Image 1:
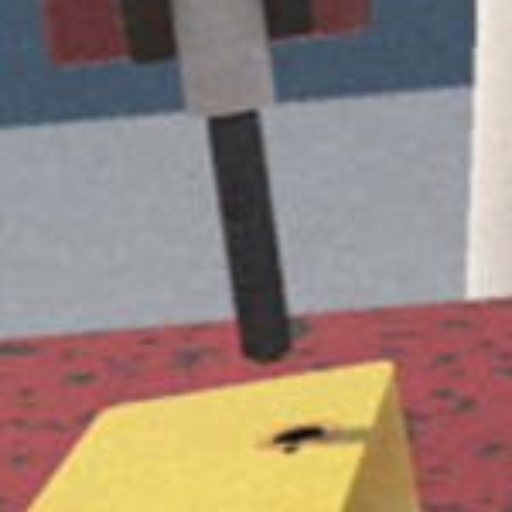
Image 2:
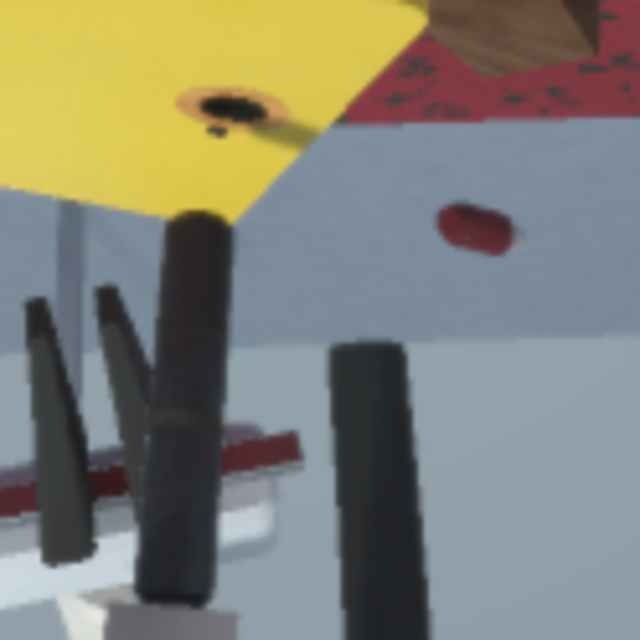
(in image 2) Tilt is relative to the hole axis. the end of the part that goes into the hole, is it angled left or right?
left
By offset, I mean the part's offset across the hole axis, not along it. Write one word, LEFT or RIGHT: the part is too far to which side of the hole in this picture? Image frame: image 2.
LEFT
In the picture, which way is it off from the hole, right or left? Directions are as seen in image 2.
left
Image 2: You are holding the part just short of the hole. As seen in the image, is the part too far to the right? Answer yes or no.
No
